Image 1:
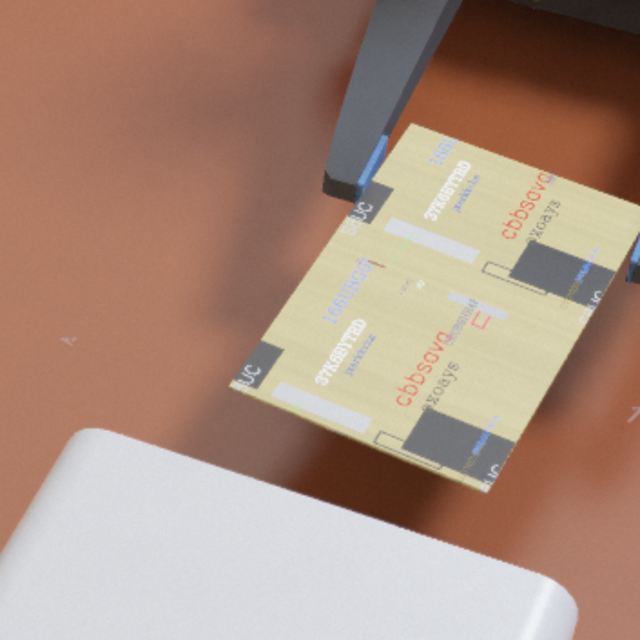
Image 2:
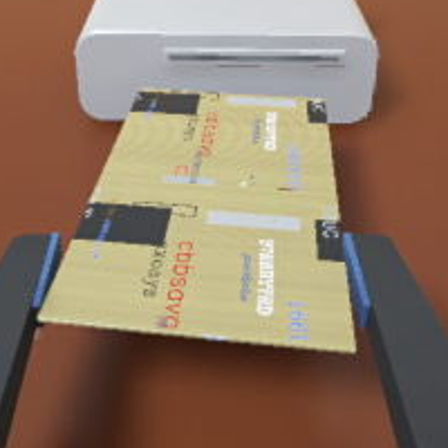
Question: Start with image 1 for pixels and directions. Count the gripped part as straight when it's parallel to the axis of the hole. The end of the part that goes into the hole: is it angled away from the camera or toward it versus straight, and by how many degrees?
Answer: Away from the camera, 4°

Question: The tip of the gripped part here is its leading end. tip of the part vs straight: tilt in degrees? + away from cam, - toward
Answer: +4°

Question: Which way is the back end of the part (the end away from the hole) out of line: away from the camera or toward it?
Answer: Toward it

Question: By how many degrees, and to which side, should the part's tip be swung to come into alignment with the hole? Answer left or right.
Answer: 5 degrees, right

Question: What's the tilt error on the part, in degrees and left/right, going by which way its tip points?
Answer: 5° left

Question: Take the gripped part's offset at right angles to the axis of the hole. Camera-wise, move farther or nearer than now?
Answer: Farther

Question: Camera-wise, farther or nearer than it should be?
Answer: Nearer

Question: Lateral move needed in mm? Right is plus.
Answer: -7.8 mm

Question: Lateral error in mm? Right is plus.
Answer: 7.8 mm

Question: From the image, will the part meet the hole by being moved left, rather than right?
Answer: Yes
